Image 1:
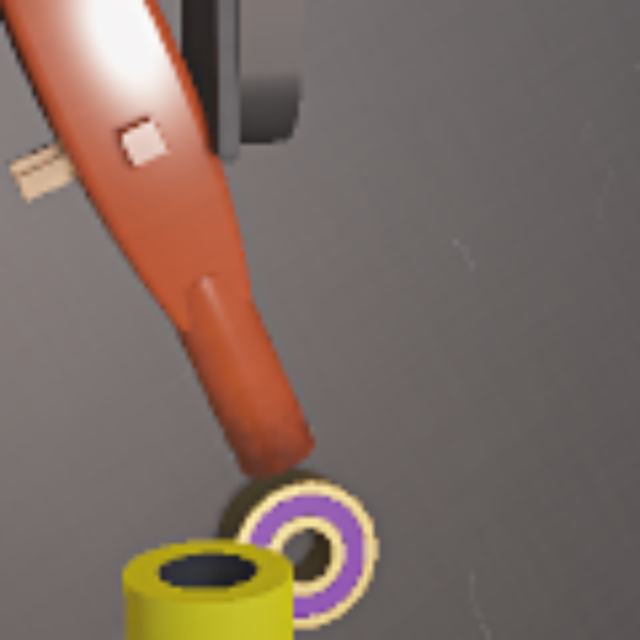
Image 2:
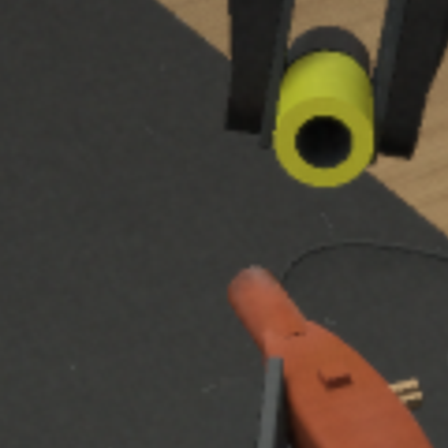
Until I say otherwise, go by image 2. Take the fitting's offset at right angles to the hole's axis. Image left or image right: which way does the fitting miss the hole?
Image left
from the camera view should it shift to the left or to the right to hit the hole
to the right
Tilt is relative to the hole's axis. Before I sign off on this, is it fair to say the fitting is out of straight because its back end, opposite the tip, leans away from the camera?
No
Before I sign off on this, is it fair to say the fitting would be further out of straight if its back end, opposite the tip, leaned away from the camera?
No
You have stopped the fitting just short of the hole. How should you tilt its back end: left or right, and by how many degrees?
Left, 21°
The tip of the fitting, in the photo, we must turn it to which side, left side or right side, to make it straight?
right
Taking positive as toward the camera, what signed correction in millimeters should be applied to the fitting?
+18.8 mm
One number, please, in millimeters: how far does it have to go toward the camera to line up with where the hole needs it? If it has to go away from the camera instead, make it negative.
+18.8 mm
